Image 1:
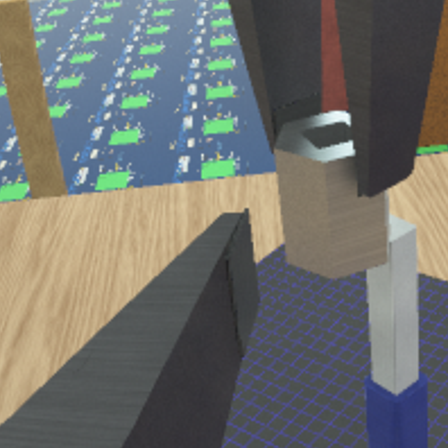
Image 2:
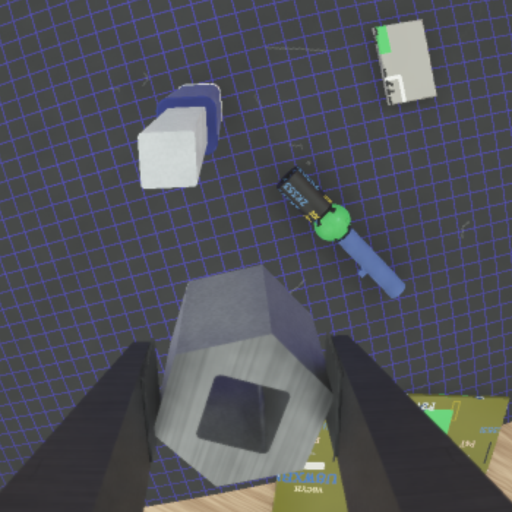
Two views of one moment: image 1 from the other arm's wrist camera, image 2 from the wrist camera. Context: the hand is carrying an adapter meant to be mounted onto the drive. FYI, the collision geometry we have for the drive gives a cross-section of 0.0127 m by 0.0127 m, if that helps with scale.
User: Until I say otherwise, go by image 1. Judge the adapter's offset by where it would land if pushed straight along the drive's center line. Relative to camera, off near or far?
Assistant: Near
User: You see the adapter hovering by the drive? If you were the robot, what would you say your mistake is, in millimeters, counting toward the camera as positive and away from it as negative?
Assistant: +34.8 mm
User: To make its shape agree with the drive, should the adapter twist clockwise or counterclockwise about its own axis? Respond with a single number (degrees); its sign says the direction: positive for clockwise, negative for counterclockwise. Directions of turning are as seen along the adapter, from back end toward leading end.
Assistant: -18
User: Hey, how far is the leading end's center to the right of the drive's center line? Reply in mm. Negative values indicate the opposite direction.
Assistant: -15.5
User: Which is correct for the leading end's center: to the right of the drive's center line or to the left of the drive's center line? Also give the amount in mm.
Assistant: left, 15.5 mm
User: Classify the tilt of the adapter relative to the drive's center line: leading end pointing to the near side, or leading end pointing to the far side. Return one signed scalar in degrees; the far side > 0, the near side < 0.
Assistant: 0
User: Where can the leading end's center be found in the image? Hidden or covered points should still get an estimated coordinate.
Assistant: (339, 248)
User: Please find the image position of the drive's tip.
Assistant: (390, 227)
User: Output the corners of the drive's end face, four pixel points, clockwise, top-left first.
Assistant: (362, 228), (389, 213), (417, 226), (390, 242)
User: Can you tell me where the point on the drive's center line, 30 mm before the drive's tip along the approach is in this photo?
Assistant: (386, 144)
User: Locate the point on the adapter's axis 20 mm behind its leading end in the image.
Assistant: (334, 184)
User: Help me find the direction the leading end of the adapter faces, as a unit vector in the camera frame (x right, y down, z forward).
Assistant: [0.04, 0.91, 0.42]
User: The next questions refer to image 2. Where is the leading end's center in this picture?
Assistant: (240, 330)
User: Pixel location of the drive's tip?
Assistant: (167, 159)
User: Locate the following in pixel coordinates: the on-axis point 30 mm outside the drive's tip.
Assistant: (151, 187)
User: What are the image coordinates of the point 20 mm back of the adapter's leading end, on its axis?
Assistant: (241, 374)
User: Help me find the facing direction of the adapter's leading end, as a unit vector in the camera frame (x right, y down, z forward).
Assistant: [0.03, -0.34, 0.94]
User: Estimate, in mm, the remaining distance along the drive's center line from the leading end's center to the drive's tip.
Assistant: 15.4 mm
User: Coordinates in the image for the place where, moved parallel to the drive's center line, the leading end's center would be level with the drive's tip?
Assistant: (239, 304)
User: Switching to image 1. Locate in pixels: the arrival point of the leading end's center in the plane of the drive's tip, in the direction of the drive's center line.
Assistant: (343, 292)
